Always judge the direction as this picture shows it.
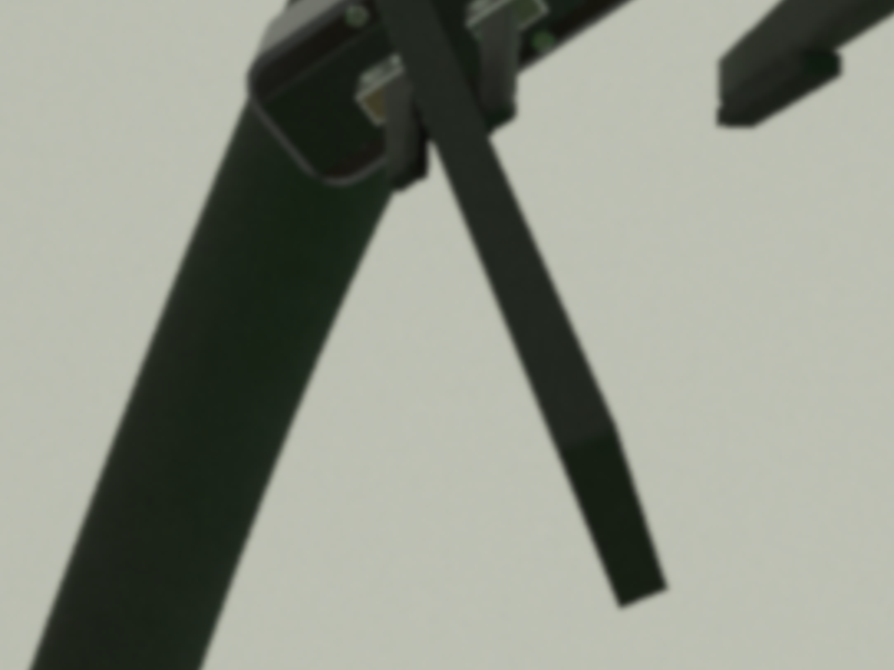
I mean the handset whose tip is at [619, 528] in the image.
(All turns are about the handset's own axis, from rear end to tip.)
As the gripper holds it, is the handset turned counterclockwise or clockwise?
clockwise
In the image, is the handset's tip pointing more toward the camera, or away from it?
toward
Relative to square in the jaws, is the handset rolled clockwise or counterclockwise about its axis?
clockwise
